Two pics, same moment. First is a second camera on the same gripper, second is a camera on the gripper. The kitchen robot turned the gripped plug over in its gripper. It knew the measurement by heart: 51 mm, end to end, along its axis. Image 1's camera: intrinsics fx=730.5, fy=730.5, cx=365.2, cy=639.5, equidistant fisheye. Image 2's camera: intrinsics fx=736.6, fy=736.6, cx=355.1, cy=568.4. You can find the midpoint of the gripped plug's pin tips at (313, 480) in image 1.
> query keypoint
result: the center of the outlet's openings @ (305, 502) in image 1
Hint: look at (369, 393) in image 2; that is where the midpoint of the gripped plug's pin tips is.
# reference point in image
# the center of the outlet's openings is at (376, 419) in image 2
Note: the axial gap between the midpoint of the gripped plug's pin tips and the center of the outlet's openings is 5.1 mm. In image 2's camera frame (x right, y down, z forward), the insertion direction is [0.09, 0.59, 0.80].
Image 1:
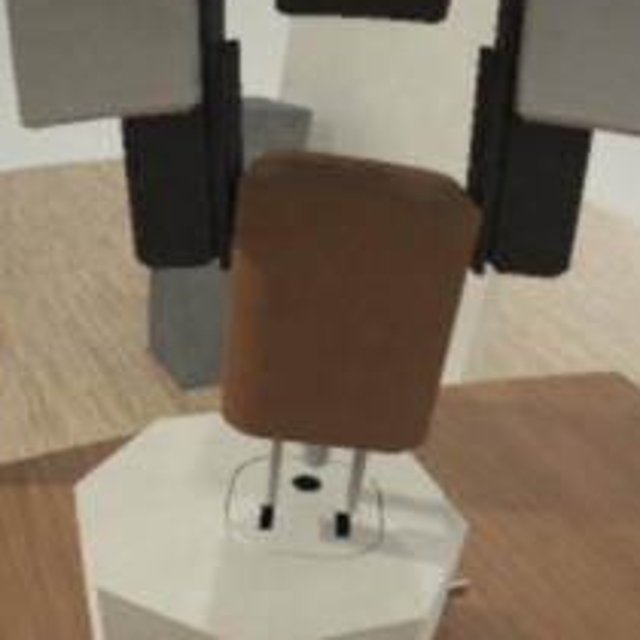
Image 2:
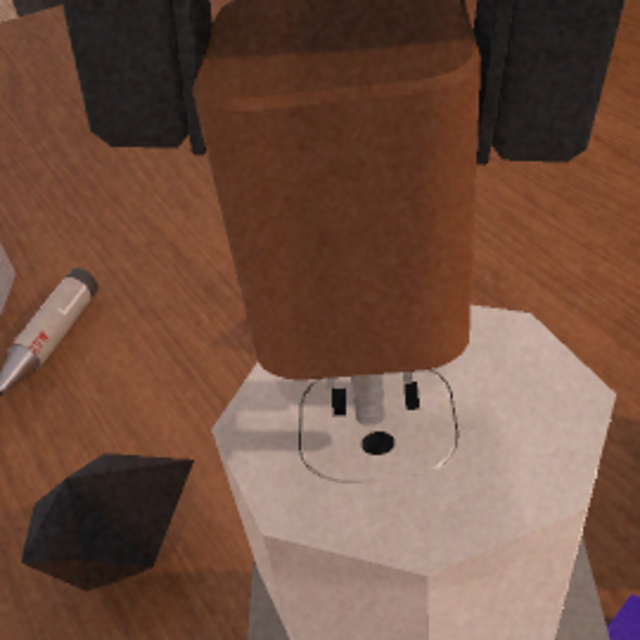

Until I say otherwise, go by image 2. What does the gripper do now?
Shift the gripped plug 0.7 mm to the right and 0.7 mm toward the viewer. Then slide it straight in.
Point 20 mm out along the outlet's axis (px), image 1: (320, 399)
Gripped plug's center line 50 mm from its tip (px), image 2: (335, 41)
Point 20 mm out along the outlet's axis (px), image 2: (367, 317)
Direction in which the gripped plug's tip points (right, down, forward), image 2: [0.09, 0.59, 0.80]
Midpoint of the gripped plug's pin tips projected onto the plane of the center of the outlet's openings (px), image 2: (372, 416)
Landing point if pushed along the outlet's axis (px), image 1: (310, 505)
